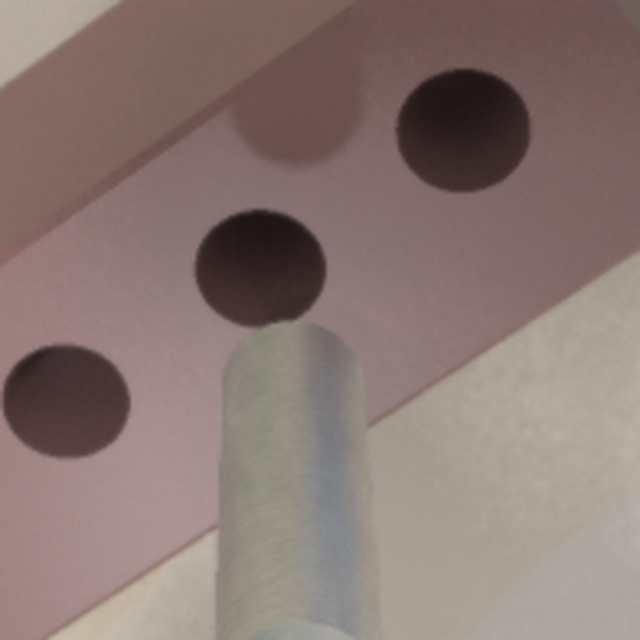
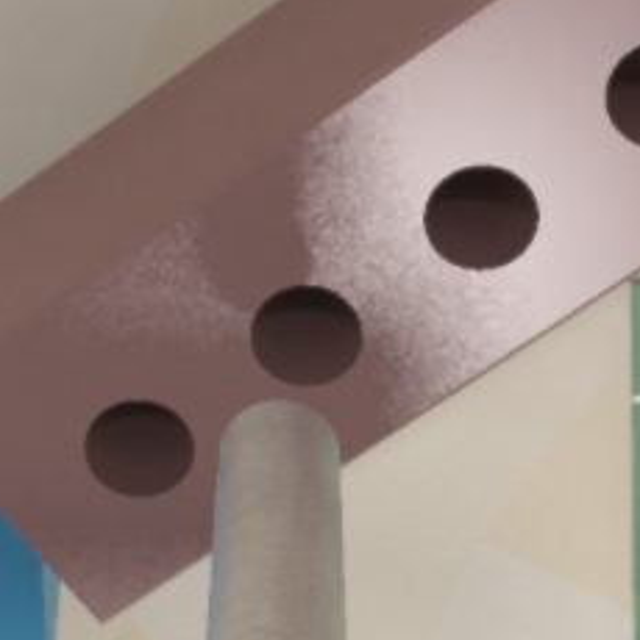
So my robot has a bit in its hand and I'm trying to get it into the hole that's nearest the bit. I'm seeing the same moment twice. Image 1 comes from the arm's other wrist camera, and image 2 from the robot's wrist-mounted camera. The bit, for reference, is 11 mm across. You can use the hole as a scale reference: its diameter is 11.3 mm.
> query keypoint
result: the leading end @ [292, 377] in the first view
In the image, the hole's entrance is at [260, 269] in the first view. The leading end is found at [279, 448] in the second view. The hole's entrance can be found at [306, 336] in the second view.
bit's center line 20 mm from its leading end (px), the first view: [295, 516]
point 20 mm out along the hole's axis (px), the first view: [258, 383]
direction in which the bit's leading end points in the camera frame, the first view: [0.02, -0.32, 0.95]
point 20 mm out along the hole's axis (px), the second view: [308, 431]
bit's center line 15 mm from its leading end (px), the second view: [278, 534]
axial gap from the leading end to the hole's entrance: 21.1 mm
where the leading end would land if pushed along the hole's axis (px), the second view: [279, 346]
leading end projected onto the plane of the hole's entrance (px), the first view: [291, 257]
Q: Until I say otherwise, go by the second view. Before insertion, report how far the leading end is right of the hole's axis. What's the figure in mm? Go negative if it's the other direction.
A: -2.7
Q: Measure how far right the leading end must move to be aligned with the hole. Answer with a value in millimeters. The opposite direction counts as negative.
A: 2.7
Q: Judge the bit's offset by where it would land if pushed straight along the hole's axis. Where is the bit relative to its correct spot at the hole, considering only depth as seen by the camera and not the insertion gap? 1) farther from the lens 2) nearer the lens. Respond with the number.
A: 1
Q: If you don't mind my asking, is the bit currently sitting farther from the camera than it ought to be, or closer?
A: farther
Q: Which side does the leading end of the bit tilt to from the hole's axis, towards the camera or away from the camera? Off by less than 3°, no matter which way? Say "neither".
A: neither
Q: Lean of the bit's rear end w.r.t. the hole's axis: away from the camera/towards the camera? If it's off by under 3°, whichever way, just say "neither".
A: neither
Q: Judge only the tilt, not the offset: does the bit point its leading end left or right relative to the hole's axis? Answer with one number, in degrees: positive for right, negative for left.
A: 0
